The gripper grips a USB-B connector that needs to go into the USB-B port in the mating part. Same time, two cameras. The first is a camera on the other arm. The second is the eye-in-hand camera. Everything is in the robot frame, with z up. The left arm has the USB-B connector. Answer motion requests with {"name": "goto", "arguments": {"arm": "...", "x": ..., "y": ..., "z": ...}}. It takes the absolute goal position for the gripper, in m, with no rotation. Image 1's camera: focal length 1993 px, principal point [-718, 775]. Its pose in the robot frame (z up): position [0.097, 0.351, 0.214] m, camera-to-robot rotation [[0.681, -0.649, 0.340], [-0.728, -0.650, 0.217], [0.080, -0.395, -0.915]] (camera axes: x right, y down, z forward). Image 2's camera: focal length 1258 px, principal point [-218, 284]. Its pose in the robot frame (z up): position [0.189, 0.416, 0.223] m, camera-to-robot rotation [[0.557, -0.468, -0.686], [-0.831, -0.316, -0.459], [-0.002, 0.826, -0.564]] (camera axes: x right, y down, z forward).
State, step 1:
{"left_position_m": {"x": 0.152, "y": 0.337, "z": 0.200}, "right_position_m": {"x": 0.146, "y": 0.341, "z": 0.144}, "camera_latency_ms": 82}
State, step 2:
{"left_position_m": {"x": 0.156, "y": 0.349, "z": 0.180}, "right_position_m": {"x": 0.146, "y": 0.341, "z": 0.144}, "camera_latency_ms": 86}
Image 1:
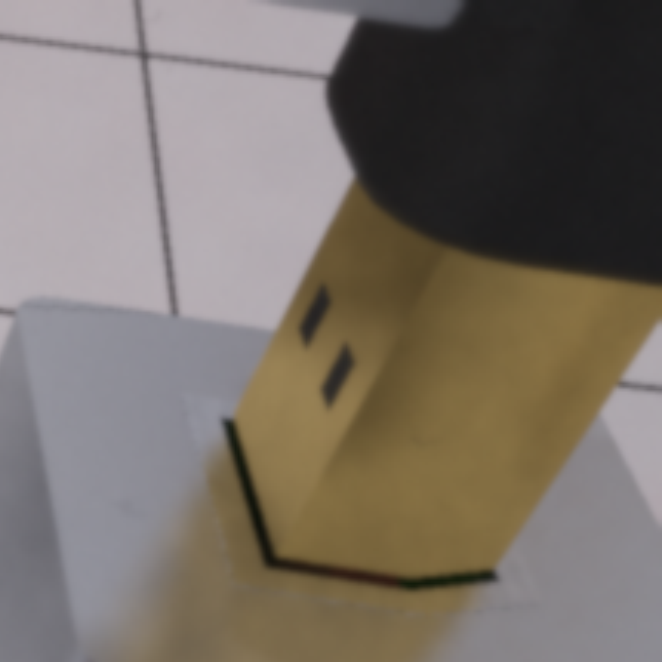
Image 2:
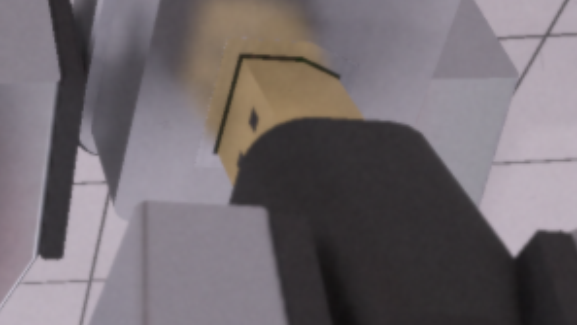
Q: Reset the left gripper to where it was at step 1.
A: {"name": "goto", "arguments": {"arm": "left", "x": 0.152, "y": 0.337, "z": 0.200}}

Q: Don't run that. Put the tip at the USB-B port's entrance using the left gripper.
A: {"name": "goto", "arguments": {"arm": "left", "x": 0.156, "y": 0.349, "z": 0.180}}

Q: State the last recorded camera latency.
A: 86 ms
